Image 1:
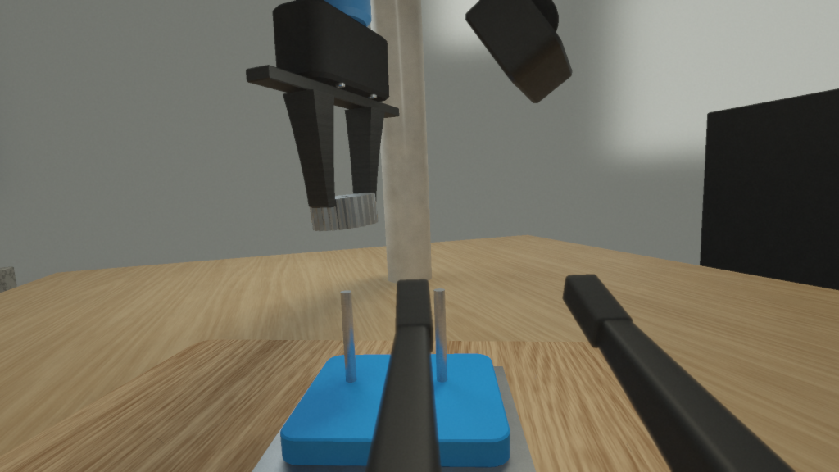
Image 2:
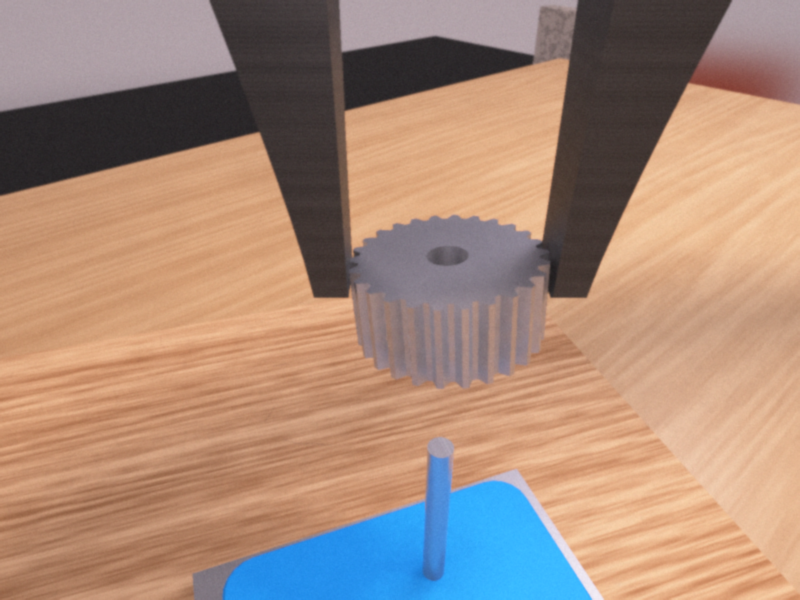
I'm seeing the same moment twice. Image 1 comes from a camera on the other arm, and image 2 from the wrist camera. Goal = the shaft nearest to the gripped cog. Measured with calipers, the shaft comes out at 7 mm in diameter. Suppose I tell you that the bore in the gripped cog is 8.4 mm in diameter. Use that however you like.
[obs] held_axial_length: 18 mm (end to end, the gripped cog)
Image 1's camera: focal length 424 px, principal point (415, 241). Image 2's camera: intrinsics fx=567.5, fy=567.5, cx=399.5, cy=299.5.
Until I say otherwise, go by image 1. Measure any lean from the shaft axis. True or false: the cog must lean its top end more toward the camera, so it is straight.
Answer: False
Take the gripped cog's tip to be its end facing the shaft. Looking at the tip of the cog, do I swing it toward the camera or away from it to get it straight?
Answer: Toward
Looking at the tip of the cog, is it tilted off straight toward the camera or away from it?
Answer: Away
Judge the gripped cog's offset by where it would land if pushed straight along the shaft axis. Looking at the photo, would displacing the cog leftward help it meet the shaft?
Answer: Yes
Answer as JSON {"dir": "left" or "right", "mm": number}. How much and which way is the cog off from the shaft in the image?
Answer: {"dir": "right", "mm": 3}
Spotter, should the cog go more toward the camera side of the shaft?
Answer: No
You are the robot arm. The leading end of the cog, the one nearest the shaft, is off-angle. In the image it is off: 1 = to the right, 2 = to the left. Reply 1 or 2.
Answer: 1
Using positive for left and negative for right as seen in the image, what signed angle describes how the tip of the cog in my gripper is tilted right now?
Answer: -4°
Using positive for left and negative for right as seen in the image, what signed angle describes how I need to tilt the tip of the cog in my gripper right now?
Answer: 4°
